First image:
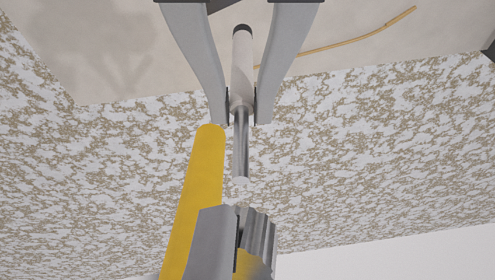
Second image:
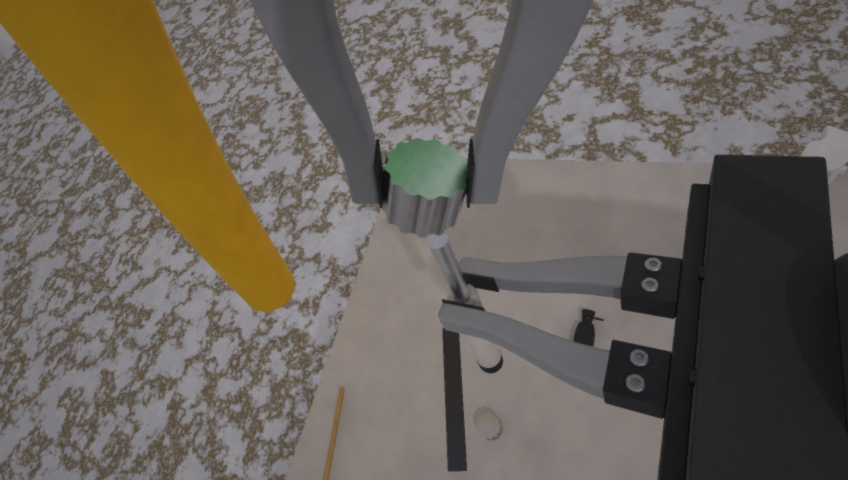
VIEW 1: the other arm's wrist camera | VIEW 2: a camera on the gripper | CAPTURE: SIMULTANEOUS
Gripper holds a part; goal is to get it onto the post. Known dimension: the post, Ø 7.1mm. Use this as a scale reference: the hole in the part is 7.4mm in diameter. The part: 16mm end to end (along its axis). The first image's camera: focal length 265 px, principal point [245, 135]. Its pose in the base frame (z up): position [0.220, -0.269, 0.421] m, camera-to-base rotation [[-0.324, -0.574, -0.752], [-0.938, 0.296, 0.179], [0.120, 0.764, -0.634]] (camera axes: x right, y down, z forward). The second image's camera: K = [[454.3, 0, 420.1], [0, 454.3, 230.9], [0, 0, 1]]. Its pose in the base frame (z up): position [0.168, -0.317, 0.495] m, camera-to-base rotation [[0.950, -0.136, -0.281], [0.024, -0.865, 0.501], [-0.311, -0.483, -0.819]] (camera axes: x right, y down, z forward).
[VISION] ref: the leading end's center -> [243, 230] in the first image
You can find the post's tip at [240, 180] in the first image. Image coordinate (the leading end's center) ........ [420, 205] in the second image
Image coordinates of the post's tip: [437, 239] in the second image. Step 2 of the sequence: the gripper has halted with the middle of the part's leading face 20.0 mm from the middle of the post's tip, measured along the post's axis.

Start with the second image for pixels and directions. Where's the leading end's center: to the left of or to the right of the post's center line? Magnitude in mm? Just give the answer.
0.6 mm left
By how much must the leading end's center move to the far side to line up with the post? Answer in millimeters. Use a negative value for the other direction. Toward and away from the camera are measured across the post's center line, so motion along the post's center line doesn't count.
1.4
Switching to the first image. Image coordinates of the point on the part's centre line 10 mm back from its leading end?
[238, 255]
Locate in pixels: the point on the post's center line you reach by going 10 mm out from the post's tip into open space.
[240, 204]
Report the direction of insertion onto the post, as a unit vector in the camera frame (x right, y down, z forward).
[0.00, -0.78, 0.63]
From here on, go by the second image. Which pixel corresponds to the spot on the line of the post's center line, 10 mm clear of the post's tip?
[429, 222]
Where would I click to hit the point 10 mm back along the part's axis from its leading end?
[425, 182]
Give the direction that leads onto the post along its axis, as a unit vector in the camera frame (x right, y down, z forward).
[0.28, 0.58, 0.76]
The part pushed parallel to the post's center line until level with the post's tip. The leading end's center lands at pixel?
[437, 243]
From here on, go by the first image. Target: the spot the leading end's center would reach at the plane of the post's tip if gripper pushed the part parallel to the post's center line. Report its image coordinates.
[244, 180]
